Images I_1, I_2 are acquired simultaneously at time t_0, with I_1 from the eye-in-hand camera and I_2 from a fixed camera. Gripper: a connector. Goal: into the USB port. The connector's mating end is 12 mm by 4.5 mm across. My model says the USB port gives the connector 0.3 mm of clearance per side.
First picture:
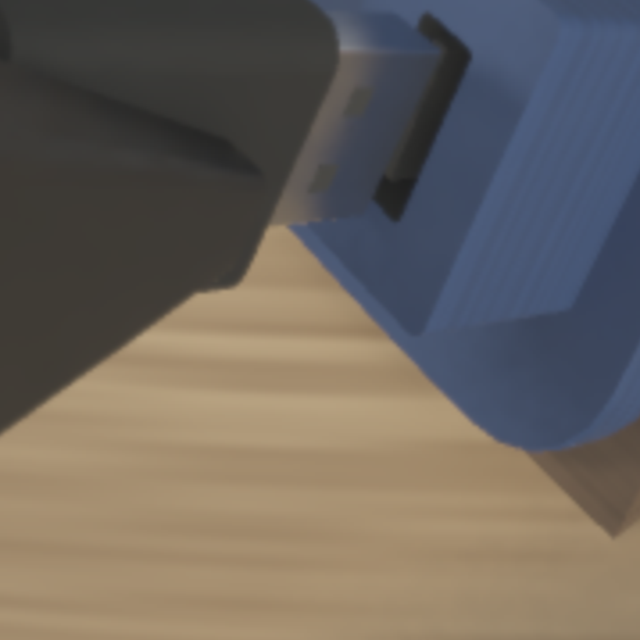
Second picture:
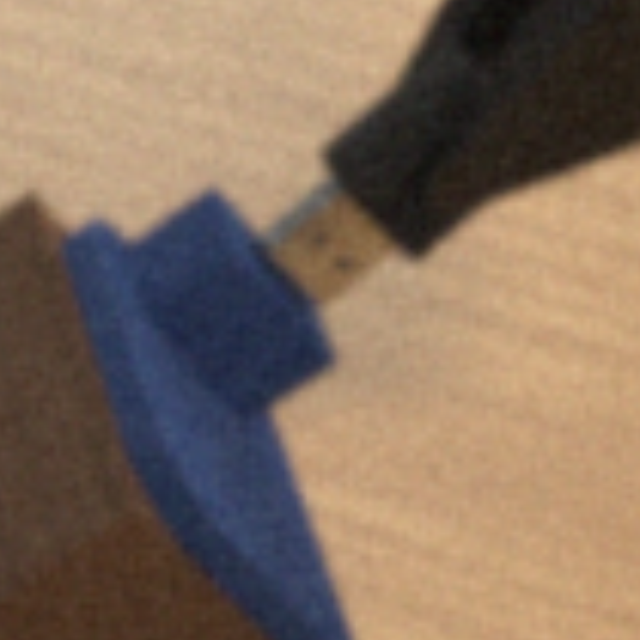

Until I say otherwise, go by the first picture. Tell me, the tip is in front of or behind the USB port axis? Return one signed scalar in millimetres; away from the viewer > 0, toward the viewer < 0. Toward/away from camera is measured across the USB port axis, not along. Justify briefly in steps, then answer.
The first picture: tip at (379,115), USB port at (410,118)
The second picture: tip at (290,273), USB port at (276,274)
Let g be the gap along the axis, d the offset away from the first picture's camera, and s the offset downward in the first picture
s ≈ -0.2 mm
In the first picture it looks 1.9 mm out along the axis: 0.73 g + 0.69 d = 1.9
In the second picture it looks 1.5 mm out along the axis: 0.98 g - 0.06 d + 0.17 s = 1.5
Solving: g = 1.6 mm, d = 1.0 mm
=> 1.0
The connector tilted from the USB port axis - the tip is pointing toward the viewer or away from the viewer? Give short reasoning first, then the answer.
Tip at (379,115)
10 mm back along its center line: (265,120)
If it were straight, that would be at (251,118)
The difference has a component of 12.6 px toward the viewer
At about 10.75 px/mm, that's 12.6 / 10.75 = 1.2 mm
Its rear end leans asin(1.2 / 10) = 7° that way, so its tip points away from the viewer
=> Away
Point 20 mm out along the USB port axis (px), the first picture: (139,124)
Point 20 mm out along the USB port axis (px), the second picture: (410,182)
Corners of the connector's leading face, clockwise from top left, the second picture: (256,235), (313,292), (324,310), (266,254)
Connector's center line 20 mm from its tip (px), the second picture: (415,166)
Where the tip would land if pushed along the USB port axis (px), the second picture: (279,280)
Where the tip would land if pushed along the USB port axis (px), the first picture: (399,115)
